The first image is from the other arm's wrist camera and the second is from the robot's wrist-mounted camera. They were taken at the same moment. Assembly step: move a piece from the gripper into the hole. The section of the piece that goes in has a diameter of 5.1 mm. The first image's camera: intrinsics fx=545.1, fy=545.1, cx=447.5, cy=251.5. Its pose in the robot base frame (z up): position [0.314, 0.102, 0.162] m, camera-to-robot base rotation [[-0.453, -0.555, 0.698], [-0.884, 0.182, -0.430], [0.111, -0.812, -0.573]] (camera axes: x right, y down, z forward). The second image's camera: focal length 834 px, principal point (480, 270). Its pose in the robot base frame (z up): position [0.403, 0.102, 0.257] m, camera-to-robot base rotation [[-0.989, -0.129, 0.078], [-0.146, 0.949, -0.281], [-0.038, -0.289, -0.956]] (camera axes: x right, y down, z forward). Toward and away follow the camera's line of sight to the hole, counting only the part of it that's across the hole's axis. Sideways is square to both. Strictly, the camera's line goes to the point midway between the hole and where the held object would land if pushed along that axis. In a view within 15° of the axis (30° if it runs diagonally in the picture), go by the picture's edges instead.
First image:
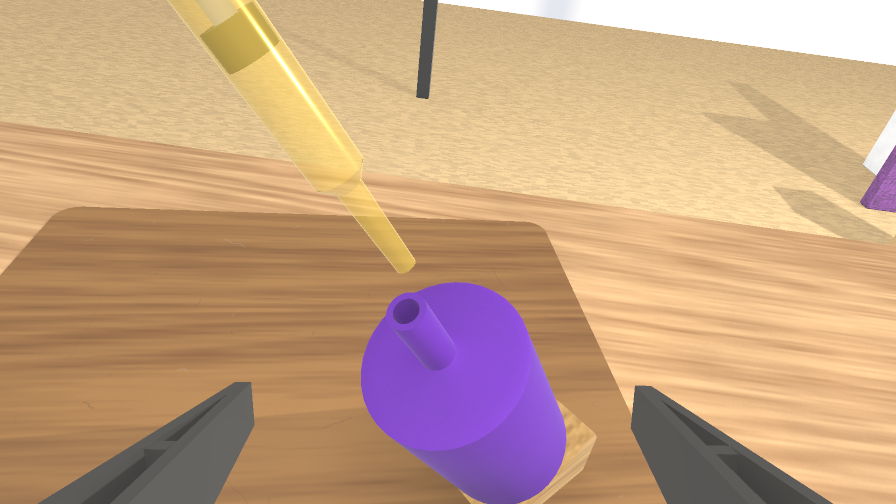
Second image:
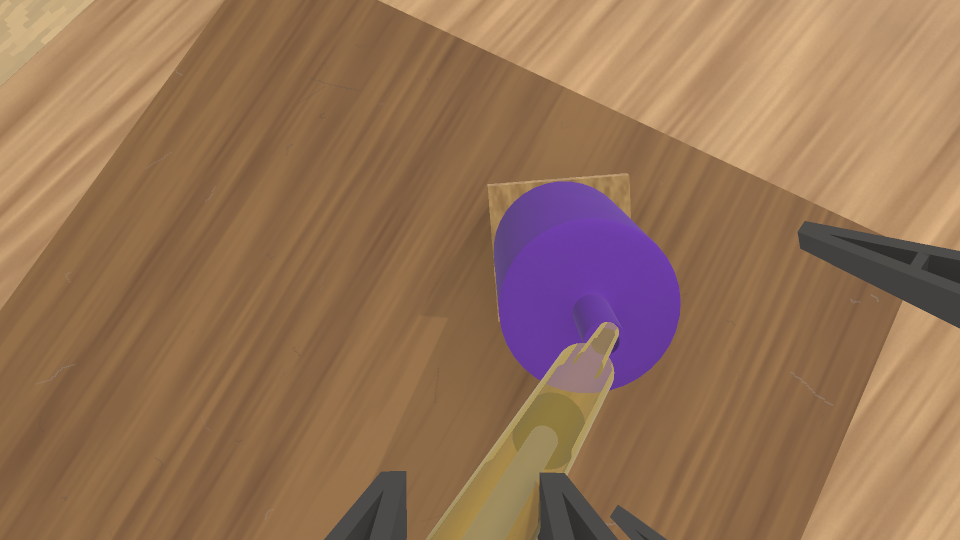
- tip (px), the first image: (406, 265)
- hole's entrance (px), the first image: (406, 311)
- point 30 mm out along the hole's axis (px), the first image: (340, 224)
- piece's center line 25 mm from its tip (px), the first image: (331, 163)
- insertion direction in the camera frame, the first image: [0.29, 0.55, 0.78]
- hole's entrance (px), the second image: (605, 341)
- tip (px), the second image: (608, 331)
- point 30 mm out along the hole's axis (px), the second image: (631, 397)
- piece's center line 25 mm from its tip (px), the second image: (582, 375)
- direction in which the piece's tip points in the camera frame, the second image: [0.32, -0.22, 0.92]
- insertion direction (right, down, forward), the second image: [0.00, -0.23, 0.97]
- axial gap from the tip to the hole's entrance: 10.0 mm
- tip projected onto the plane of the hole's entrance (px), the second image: (600, 316)
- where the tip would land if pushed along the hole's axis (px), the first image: (423, 291)
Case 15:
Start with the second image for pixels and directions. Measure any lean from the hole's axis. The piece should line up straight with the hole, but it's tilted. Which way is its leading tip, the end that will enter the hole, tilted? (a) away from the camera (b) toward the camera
a
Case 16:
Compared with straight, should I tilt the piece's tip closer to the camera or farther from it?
Closer to the camera.
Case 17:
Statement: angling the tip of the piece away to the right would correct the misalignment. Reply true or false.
false
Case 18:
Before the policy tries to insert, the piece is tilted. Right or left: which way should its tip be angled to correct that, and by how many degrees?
Left, 16.4 degrees
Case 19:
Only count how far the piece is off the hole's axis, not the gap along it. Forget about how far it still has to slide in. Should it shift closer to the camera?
No
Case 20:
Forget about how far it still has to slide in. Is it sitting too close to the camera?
Yes
